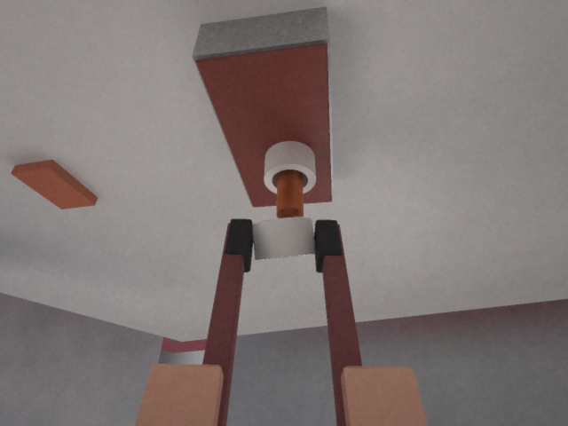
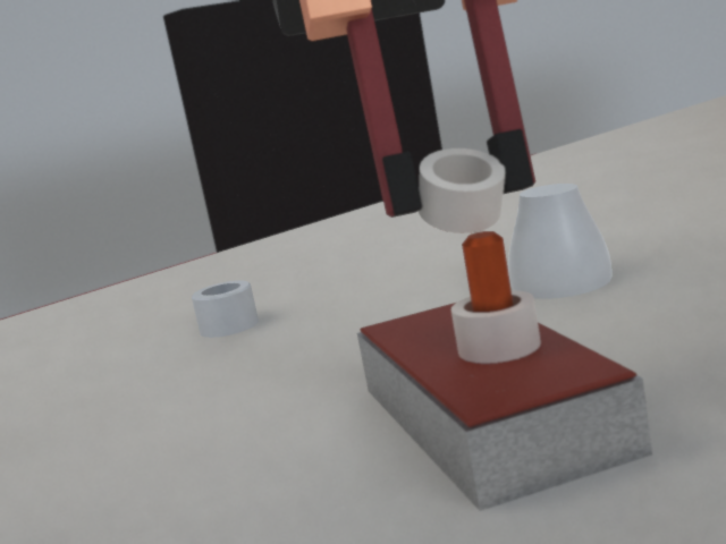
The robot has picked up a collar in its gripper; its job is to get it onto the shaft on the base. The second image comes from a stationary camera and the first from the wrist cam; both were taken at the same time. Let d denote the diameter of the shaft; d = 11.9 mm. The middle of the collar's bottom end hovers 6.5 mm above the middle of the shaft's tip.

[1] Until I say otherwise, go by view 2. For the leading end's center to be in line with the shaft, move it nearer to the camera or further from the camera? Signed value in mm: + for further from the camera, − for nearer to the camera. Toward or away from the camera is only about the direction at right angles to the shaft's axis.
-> -7
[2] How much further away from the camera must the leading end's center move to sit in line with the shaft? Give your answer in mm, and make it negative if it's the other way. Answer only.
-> -7
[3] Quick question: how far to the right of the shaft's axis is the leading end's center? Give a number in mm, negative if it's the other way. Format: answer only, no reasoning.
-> -5
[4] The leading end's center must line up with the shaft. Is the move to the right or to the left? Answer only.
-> right
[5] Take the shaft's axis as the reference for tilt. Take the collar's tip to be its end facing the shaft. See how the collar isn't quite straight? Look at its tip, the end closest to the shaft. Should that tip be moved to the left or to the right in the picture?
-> Right
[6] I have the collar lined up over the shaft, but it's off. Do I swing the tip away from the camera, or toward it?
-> Toward the camera.
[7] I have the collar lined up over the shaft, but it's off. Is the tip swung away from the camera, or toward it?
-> Away from the camera.
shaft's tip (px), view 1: (289, 219)
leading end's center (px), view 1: (281, 222)
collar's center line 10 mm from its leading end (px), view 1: (284, 246)
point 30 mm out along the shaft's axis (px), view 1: (290, 285)
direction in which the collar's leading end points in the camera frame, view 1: [-0.11, -0.98, 0.15]
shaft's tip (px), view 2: (481, 234)
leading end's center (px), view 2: (459, 210)
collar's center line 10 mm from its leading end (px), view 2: (461, 181)
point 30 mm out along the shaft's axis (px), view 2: (464, 131)
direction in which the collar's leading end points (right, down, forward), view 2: [0.00, 0.81, 0.58]
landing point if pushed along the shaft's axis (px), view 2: (462, 232)
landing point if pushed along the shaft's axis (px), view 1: (282, 208)
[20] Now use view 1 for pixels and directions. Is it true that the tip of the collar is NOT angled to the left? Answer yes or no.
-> no
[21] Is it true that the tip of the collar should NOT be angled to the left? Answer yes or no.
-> yes
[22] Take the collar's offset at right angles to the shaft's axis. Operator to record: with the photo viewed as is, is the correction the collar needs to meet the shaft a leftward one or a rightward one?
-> Rightward
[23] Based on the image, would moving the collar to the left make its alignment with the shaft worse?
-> Yes
